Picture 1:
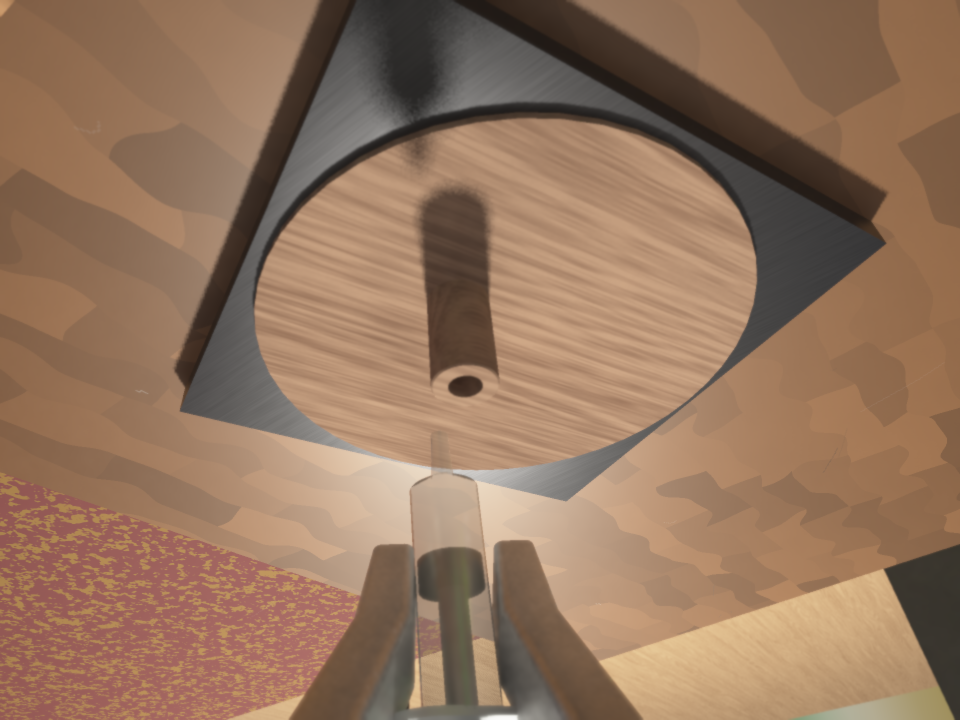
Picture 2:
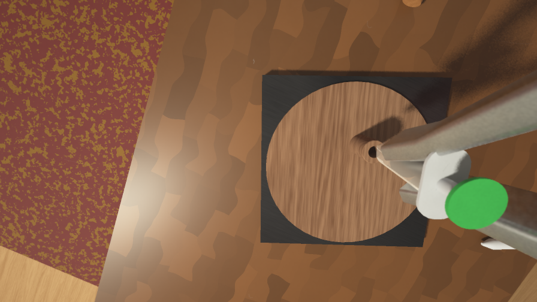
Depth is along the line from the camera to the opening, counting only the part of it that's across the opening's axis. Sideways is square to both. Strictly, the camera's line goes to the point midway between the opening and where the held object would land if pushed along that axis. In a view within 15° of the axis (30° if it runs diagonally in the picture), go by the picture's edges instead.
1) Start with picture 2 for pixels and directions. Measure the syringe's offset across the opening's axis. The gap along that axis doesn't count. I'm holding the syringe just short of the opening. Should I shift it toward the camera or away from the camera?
I should shift it away from the camera.
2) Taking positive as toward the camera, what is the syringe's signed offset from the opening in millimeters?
+5 mm
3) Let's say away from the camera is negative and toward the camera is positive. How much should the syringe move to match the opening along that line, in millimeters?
-5 mm
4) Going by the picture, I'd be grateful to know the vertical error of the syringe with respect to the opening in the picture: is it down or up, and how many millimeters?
Up, 4 mm
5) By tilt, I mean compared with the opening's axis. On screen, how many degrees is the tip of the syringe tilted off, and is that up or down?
3°, up
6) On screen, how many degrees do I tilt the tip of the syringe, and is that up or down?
3°, down
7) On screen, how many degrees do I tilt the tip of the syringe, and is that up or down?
3°, down
